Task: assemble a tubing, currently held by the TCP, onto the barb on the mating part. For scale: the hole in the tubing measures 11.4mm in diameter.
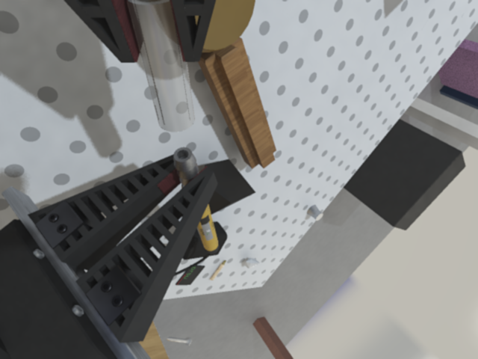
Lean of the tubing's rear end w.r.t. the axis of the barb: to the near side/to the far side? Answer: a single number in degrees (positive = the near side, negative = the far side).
-7
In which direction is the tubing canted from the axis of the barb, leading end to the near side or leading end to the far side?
near side
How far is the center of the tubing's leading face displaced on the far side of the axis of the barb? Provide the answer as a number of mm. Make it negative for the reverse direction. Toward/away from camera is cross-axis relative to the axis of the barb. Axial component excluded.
+5.5
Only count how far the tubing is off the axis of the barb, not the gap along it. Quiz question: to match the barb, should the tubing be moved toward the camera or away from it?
Toward it
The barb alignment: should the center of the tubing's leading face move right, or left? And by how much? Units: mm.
1.9 mm left
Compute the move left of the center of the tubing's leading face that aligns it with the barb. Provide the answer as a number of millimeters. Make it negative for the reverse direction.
+1.9
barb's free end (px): (182, 154)
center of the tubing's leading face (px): (176, 120)
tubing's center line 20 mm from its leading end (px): (168, 78)
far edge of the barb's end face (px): (180, 147)
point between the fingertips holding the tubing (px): (162, 50)
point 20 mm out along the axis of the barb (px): (173, 125)
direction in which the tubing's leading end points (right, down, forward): [0.00, 0.64, 0.77]
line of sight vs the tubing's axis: 52°
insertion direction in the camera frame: [0.03, 0.52, 0.85]
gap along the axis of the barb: 16.6 mm
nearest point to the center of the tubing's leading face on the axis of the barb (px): (175, 130)
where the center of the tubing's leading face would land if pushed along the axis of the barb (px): (183, 144)
